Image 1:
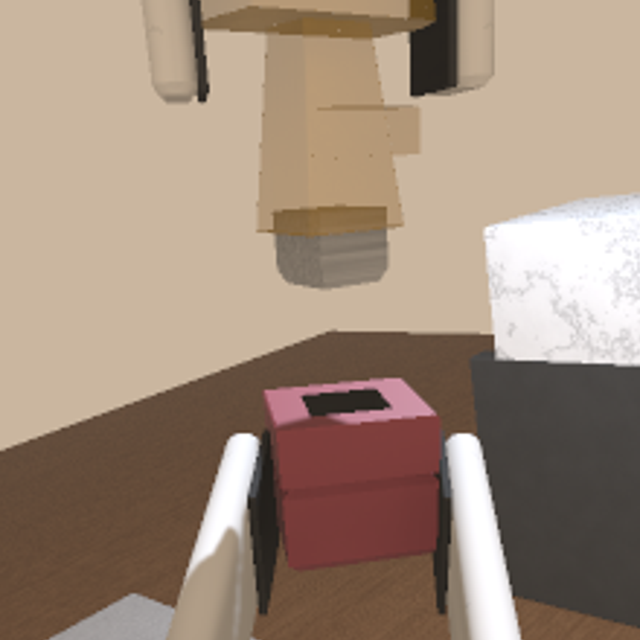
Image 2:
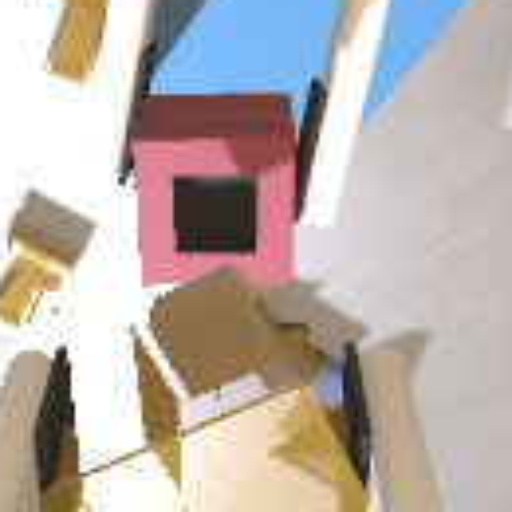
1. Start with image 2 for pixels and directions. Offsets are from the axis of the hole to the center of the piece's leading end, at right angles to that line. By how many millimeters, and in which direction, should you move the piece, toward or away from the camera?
7.2 mm toward the camera
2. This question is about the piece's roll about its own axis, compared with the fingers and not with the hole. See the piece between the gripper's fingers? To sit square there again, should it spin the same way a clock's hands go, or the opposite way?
It should spin the same way as a clock's hands, by 26°.
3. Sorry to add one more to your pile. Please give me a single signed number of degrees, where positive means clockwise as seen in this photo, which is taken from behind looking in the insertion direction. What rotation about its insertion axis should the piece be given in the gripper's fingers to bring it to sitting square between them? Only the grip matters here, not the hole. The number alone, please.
26
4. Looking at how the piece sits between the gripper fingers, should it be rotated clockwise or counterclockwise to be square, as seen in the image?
Clockwise
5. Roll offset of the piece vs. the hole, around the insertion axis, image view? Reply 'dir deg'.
ccw 26
